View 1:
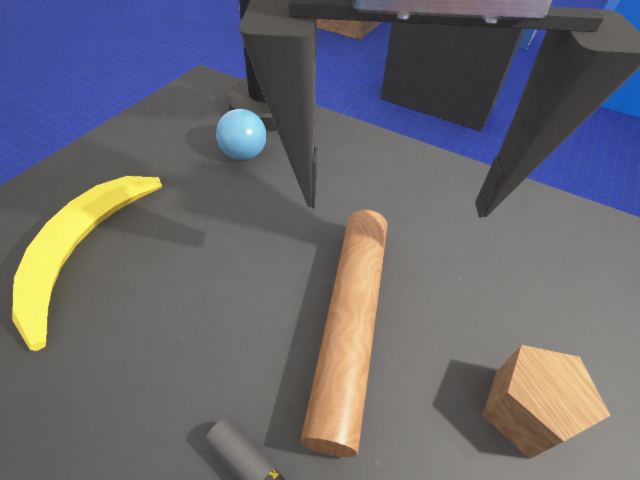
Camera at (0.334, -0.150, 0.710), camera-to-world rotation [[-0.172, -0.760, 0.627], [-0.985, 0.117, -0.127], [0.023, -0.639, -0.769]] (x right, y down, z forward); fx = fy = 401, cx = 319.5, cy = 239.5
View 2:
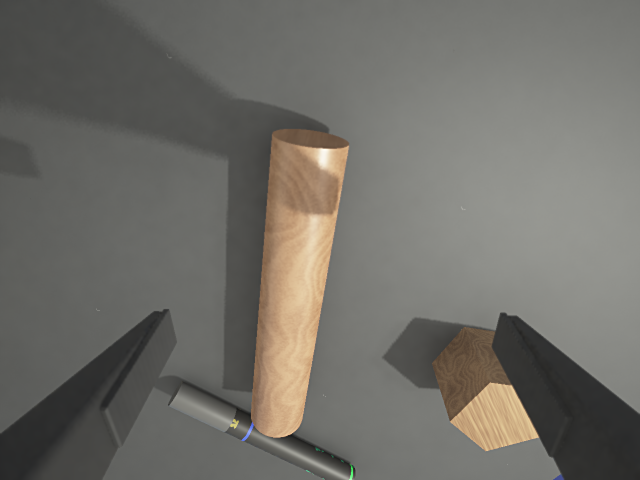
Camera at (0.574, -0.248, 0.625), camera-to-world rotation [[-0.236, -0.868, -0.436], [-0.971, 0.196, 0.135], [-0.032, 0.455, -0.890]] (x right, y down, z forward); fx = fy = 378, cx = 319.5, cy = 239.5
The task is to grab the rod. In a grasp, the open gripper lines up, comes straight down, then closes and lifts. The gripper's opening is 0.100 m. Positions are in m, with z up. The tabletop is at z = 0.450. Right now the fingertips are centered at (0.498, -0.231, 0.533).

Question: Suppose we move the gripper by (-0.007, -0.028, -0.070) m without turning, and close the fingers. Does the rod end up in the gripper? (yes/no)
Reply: no

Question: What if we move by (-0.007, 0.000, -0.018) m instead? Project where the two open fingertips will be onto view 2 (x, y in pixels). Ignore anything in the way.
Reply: (200, 307) and (476, 310)

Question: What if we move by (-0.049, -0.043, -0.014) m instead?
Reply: (338, 380) and (601, 385)

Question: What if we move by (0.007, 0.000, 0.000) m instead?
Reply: (164, 307) and (494, 311)
